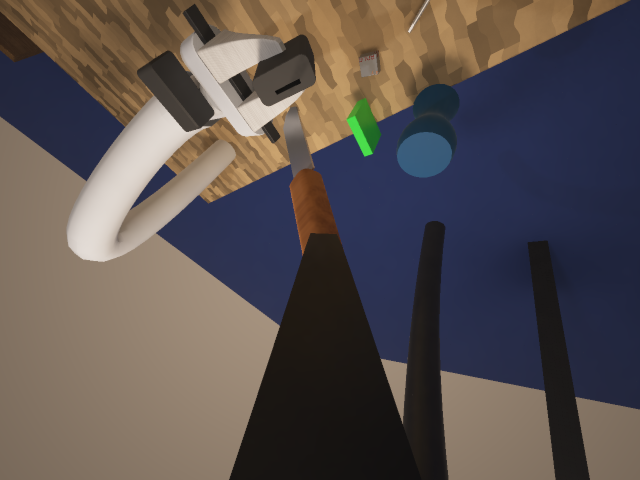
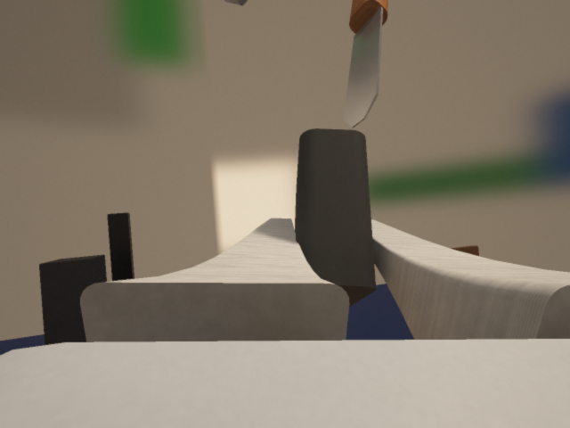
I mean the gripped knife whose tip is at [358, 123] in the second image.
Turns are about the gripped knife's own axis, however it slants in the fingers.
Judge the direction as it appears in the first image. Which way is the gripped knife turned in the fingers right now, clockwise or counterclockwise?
clockwise

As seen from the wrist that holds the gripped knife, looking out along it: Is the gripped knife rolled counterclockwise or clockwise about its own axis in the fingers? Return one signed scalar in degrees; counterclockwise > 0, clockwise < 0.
-31

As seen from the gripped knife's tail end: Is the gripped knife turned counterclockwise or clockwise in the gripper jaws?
clockwise

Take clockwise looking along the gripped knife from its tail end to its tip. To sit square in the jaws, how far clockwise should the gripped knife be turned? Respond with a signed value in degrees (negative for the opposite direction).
-31
